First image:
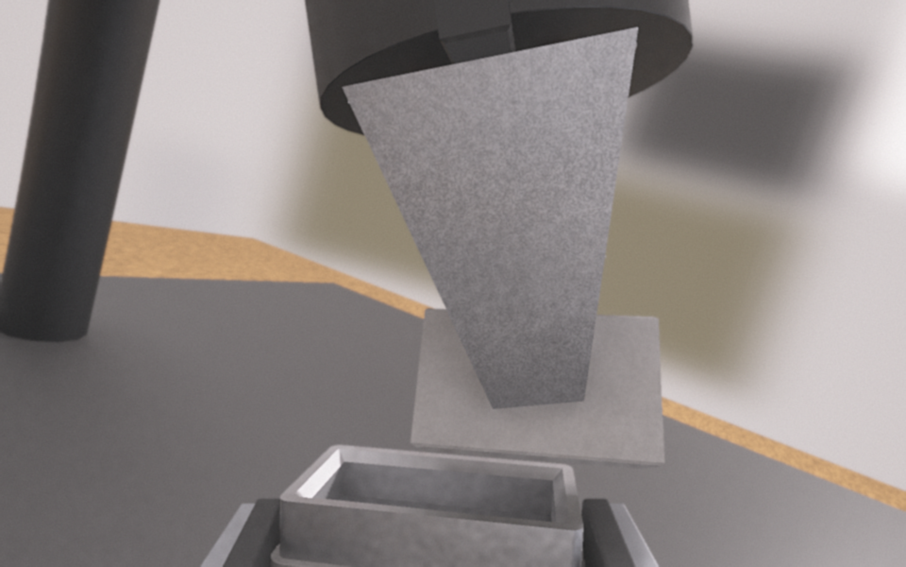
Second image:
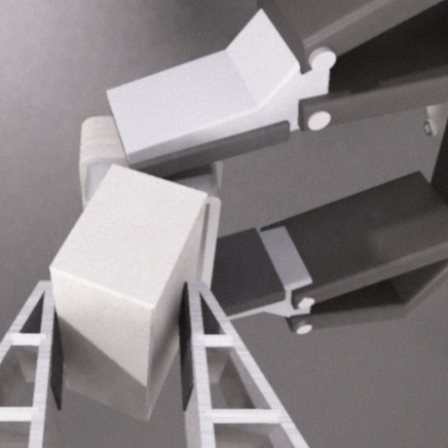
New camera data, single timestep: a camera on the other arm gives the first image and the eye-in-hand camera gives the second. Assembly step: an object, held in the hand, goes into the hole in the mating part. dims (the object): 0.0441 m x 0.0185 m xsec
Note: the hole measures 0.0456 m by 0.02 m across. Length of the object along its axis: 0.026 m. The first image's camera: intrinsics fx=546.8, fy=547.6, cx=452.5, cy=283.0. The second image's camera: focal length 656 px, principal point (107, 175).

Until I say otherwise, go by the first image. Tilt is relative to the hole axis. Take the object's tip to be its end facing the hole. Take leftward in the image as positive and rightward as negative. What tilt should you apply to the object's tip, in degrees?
-2°

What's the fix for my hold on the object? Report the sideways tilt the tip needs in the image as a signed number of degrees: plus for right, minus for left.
2°

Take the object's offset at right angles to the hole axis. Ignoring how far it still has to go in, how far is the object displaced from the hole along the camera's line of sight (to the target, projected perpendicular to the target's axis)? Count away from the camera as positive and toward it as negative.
-1.9 mm

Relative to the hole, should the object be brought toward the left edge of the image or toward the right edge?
It should be brought toward the left edge.

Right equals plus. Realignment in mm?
-18.3 mm

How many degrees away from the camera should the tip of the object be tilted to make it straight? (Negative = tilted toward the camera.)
23°

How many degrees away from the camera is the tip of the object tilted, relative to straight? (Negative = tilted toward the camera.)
-23°
